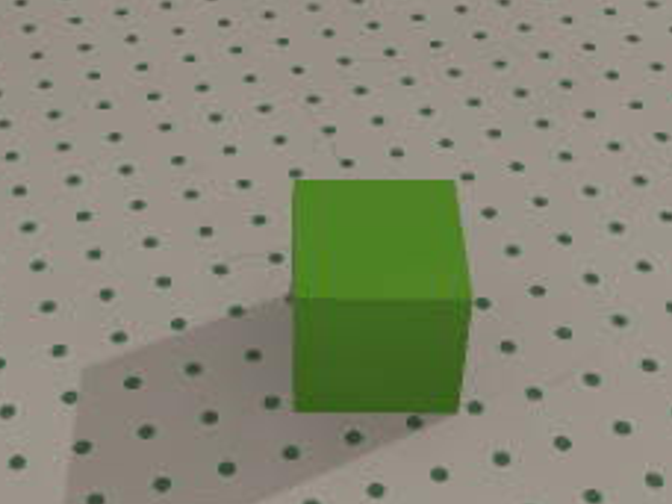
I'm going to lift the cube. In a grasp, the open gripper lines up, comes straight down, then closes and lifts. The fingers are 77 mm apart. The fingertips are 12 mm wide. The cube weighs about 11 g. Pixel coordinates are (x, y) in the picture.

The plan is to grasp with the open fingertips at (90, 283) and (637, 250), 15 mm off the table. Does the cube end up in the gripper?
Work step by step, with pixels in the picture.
Way in: clear.
The fingers overlap it by 8 mm from their tips.
Width at the pads: 23 mm
Once gripped, the pads press on it head-on.
Weight: about 11 g
Center of mass: (374, 295), 2 mm horizontally from the middle of where it's gripped
The pads can hold that.
Answer: Yes.
